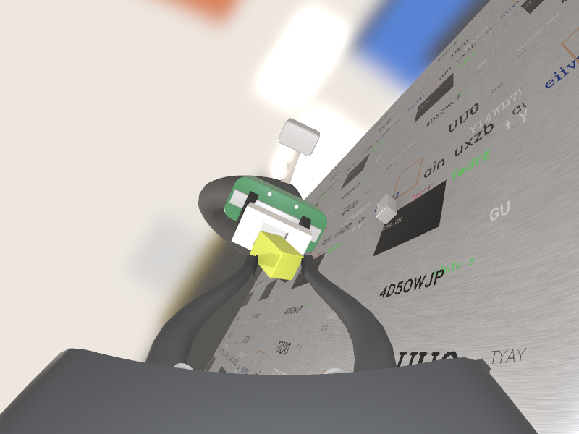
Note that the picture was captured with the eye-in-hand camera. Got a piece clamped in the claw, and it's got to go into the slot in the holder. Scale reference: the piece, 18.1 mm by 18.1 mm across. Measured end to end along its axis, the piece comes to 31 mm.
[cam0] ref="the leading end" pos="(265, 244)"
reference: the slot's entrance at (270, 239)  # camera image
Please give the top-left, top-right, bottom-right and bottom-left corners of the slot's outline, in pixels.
(263, 221), (288, 233), (277, 257), (252, 245)

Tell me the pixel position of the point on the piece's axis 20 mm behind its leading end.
(279, 258)

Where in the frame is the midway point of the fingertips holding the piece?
(279, 258)

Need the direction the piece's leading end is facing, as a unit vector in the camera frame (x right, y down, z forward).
[-0.53, -0.40, 0.75]

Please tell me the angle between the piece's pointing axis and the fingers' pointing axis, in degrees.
35

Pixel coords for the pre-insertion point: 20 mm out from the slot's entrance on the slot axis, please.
(268, 246)

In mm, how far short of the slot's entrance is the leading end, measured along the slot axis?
Hard to tell from nearly end-on: roughly 1 to 24 mm. A look from the side would help.

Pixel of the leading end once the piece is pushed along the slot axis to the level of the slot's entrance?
(266, 238)

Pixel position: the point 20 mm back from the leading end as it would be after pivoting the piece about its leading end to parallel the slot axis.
(262, 252)

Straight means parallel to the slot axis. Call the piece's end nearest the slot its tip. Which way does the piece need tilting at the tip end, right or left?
Right

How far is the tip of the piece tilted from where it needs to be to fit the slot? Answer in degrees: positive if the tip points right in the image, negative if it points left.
-30°

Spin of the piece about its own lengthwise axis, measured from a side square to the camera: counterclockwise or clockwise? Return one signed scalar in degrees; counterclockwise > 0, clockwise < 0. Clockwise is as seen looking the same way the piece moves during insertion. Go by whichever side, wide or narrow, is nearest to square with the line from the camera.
27

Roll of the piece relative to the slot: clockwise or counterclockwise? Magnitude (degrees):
1 degree counterclockwise

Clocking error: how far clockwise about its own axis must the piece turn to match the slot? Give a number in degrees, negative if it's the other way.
1

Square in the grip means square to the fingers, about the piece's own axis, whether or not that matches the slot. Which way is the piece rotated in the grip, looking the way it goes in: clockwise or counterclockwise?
clockwise

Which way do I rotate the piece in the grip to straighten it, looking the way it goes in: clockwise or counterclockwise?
counterclockwise

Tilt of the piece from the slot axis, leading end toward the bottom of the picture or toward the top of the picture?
up

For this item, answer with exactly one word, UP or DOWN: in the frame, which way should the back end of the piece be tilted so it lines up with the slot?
UP
